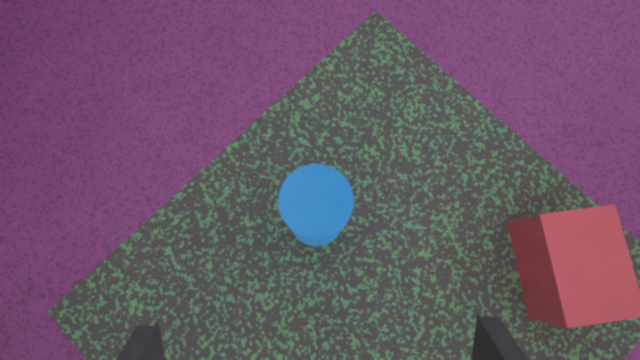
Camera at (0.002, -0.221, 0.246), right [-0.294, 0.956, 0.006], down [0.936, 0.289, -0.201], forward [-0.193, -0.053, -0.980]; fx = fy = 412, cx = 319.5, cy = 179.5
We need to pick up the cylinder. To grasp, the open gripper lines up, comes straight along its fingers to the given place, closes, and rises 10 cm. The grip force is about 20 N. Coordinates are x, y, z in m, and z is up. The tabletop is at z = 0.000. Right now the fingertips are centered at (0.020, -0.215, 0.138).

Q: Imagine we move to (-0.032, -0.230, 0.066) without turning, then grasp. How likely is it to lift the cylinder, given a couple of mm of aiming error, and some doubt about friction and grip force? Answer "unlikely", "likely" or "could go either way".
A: likely

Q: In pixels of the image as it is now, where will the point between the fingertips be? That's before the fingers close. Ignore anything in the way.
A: (319, 184)

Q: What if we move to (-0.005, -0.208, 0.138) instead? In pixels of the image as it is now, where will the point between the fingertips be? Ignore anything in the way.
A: (372, 253)

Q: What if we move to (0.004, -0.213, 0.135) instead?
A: (343, 279)

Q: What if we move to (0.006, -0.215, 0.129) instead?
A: (333, 285)

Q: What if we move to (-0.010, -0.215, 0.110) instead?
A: (344, 235)
